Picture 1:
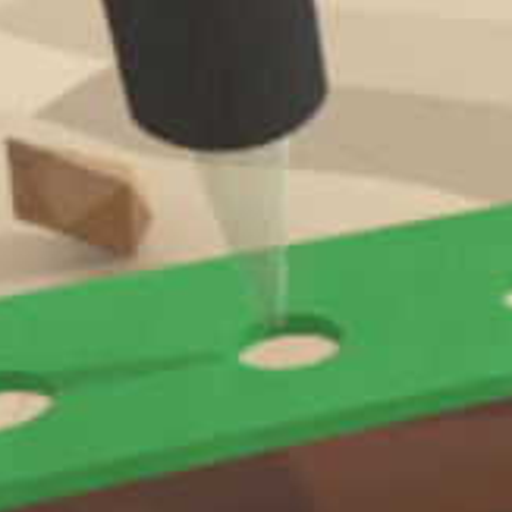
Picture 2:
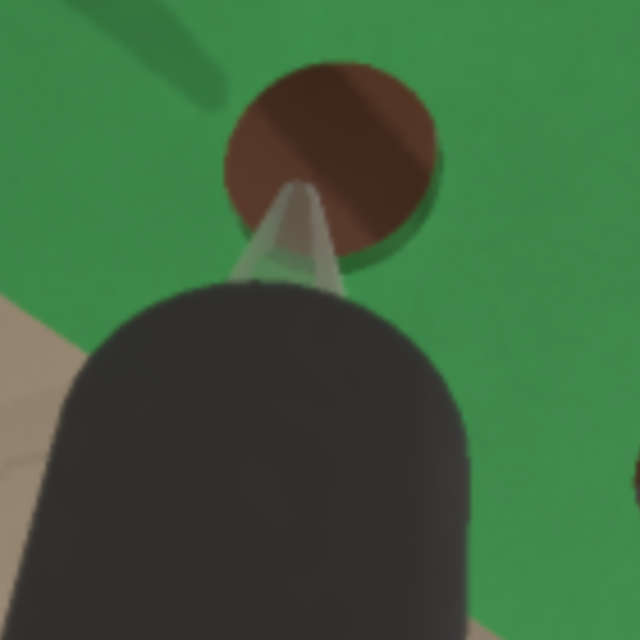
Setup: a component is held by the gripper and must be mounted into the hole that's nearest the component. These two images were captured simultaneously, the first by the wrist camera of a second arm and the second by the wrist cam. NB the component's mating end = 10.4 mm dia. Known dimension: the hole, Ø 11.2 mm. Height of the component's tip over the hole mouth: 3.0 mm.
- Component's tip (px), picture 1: [273, 324]
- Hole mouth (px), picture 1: [286, 340]
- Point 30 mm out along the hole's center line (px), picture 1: [243, 57]
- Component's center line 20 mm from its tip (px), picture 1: [240, 154]
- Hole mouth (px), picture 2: [333, 170]
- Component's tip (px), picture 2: [298, 200]
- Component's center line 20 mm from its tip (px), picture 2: [270, 397]
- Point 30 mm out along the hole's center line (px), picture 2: [399, 416]
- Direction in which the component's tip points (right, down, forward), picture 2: [0.12, -0.62, 0.77]
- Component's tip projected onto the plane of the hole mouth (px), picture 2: [293, 180]
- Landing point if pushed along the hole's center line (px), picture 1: [277, 350]

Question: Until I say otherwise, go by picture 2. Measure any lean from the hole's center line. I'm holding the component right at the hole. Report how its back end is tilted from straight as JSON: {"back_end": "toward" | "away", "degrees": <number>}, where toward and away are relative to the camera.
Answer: {"back_end": "away", "degrees": 2.9}

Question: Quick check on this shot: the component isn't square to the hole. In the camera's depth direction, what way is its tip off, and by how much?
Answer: Toward the camera, 2.9°

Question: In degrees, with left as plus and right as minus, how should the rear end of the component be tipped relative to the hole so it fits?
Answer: -9.0°

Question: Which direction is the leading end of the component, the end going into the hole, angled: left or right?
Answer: right
